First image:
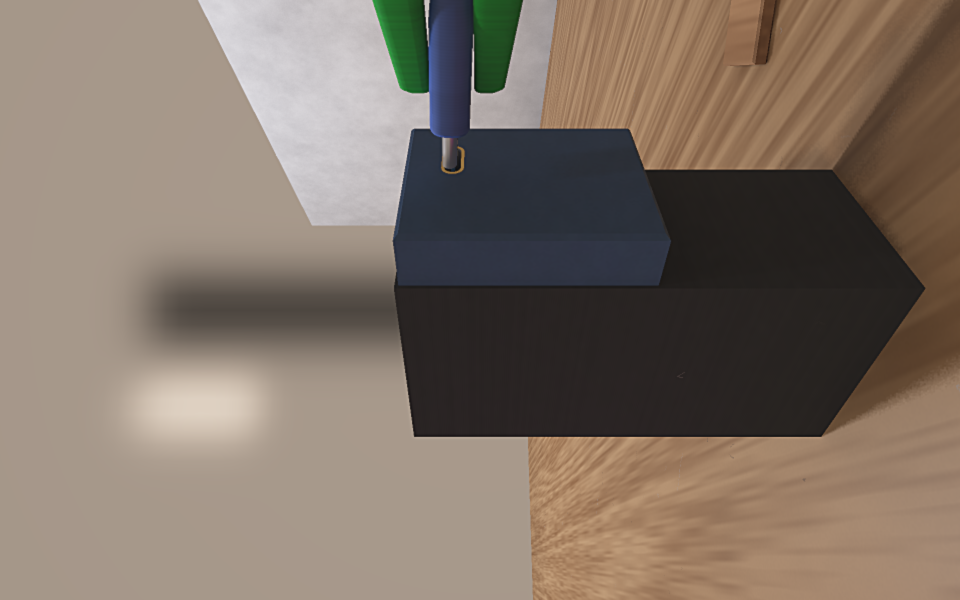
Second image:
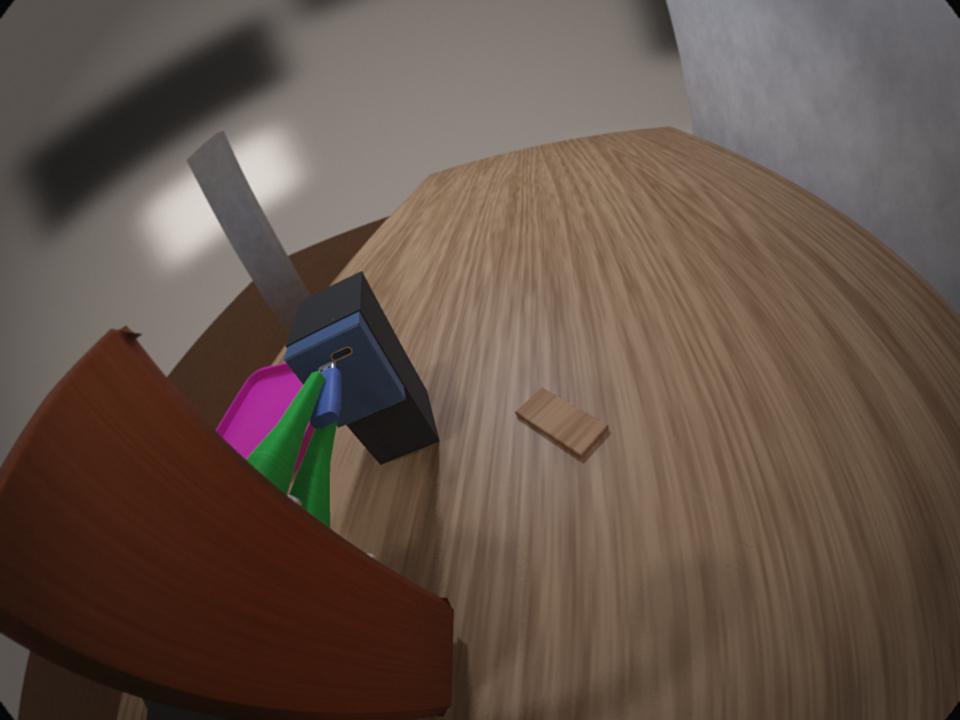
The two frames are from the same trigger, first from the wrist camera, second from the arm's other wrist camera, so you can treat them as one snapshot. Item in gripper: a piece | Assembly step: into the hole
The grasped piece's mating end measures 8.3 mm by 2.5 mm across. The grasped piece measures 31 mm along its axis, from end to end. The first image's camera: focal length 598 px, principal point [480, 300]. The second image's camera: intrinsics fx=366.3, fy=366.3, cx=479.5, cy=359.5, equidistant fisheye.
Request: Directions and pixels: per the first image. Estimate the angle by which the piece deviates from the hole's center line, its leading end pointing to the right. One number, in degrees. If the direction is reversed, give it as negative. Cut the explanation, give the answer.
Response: -3

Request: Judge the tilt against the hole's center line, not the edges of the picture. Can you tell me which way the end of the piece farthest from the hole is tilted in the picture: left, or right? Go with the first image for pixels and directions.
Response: Right

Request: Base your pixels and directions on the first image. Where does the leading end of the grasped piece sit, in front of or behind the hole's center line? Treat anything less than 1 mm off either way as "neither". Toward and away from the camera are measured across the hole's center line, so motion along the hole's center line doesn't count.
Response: In front

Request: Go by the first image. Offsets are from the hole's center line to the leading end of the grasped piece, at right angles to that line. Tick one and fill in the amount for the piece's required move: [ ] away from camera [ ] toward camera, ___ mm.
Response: Away from camera, 6.5 mm

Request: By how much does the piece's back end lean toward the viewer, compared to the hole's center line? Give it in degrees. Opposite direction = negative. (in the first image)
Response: 0

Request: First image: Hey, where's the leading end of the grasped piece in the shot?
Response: [450, 157]

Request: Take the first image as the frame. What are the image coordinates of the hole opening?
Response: [453, 159]

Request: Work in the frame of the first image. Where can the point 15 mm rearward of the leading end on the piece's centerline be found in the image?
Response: [451, 74]

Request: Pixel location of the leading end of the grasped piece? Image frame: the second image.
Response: [327, 365]

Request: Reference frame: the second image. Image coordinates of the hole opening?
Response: [341, 353]

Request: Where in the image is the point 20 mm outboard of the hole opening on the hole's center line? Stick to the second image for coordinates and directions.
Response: [339, 383]

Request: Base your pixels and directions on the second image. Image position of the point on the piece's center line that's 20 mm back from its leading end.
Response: [324, 399]

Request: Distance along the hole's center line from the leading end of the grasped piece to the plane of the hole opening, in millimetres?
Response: 4.4 mm

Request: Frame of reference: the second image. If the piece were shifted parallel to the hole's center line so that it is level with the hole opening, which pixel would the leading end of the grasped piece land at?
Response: [328, 359]

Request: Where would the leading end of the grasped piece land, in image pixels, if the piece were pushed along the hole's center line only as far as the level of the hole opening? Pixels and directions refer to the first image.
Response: [450, 178]

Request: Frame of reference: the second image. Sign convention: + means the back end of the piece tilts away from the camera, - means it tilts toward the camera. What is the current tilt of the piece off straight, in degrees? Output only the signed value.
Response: +2

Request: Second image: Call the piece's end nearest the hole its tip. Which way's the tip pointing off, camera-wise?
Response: Toward the camera.

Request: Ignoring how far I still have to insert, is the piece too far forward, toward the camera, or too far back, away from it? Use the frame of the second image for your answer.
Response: It's too far back.

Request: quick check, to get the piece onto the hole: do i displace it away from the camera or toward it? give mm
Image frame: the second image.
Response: toward the camera, 3.7 mm
